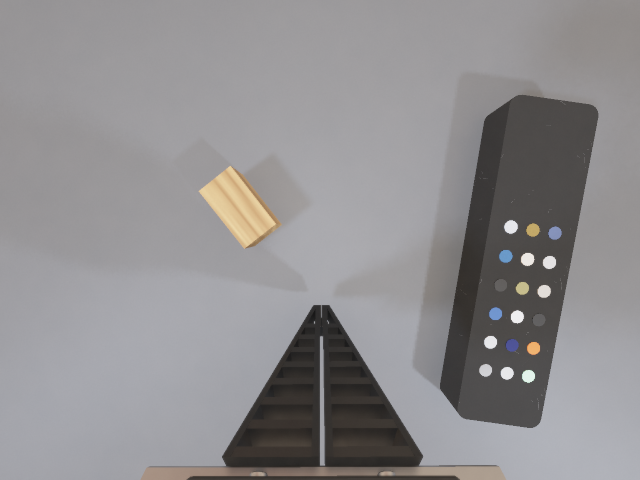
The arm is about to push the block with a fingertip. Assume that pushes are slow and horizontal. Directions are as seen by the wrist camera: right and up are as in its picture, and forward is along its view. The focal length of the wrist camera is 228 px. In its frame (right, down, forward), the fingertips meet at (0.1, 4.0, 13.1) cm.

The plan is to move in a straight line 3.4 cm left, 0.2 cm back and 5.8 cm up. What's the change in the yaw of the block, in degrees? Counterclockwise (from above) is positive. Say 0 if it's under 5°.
16
